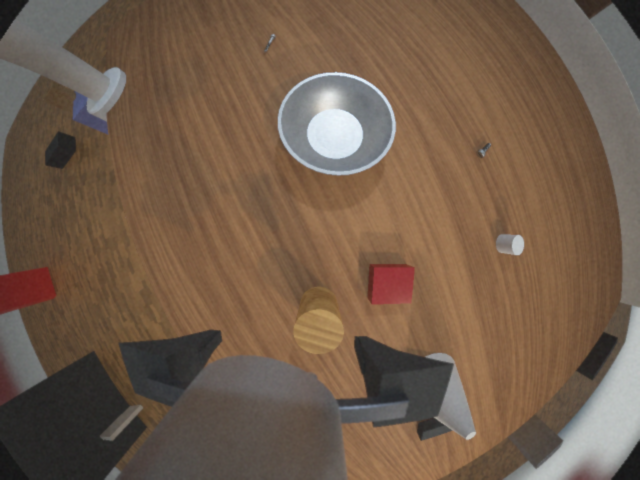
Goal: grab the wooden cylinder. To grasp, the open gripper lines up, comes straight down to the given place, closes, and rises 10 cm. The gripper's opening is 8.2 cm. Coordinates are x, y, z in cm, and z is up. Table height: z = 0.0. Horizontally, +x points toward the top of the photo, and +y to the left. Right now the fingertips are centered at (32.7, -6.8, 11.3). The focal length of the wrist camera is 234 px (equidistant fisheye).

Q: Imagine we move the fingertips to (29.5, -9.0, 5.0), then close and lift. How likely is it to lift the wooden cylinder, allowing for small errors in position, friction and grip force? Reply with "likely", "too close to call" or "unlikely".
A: too close to call
